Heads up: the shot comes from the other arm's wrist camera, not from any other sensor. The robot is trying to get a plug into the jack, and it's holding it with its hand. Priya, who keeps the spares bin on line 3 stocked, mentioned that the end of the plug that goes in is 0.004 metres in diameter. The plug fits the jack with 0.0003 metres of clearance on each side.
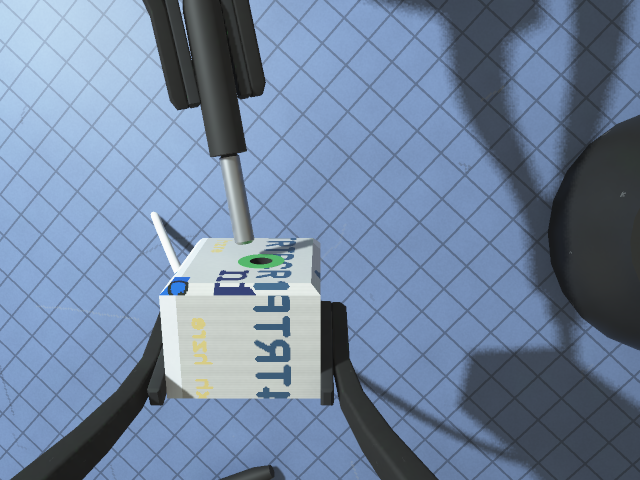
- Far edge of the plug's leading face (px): (245, 242)
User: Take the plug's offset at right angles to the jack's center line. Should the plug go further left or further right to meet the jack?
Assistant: right
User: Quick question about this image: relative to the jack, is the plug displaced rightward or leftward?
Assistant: It's displaced leftward.
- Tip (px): (245, 243)
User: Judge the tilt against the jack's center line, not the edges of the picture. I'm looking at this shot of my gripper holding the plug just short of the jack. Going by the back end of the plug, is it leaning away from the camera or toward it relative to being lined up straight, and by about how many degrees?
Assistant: Away from the camera, 9.7°
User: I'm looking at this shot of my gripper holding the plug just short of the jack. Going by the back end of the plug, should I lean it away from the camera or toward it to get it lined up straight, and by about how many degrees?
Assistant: Toward the camera, 9.7°
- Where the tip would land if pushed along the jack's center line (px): (245, 257)
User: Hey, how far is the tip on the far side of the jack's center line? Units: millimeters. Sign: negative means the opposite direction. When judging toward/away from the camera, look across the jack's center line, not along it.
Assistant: +2.6
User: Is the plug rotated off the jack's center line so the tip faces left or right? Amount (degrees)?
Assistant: Right, 8.4 degrees
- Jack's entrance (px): (261, 261)
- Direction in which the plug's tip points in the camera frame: [0.16, 0.98, 0.12]
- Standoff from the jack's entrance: 3.0 mm
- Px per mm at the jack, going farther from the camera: 1.5
